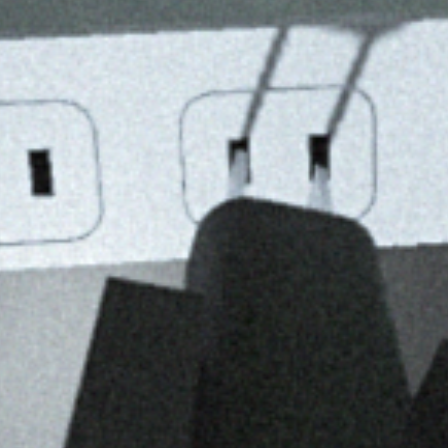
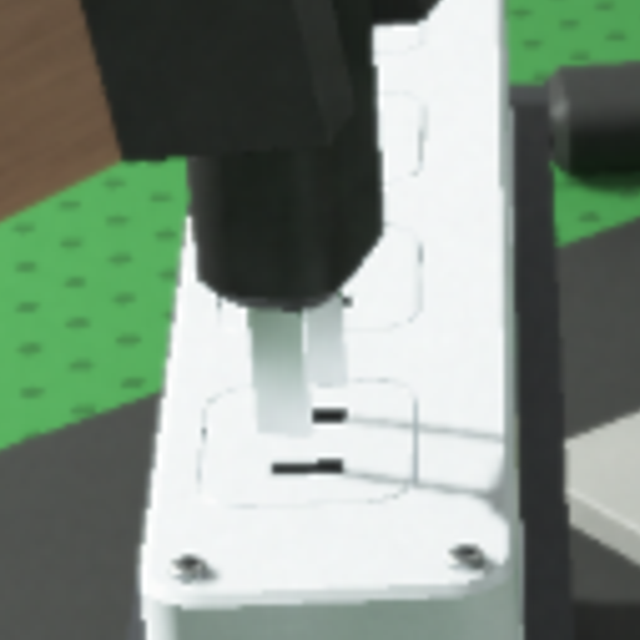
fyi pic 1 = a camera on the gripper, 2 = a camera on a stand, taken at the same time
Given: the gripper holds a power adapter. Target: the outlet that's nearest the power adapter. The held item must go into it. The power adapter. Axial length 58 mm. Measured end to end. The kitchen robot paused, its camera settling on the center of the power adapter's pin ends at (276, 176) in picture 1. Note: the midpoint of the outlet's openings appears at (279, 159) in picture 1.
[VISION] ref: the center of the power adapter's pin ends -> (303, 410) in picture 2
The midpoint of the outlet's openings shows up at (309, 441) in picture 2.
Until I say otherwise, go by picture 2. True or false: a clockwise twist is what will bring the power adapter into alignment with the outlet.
False

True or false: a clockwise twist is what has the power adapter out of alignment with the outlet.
True

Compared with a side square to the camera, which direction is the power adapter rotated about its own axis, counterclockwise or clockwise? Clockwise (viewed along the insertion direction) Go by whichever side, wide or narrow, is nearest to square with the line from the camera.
Clockwise
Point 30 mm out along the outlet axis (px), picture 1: (289, 301)
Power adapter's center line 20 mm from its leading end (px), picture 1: (282, 268)
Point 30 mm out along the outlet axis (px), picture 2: (291, 196)
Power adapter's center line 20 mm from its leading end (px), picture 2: (291, 247)
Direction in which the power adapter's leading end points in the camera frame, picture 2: [0.05, 0.83, 0.55]
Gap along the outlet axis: 0.0037 m
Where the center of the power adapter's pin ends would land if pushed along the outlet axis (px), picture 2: (305, 439)
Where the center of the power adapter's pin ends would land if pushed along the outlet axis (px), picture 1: (275, 162)
